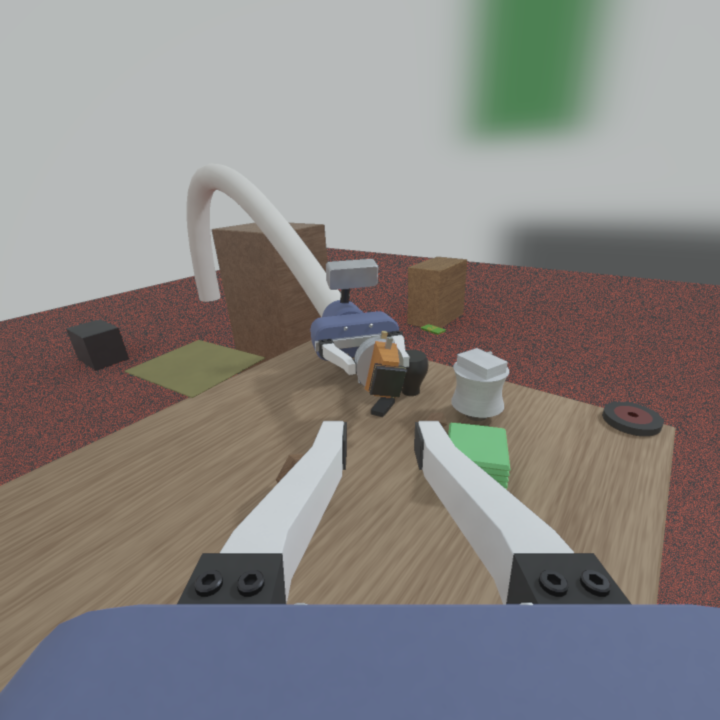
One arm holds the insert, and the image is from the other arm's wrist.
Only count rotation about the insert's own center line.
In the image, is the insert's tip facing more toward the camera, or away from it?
Toward

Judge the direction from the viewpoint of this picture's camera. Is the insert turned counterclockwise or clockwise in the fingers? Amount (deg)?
12° clockwise
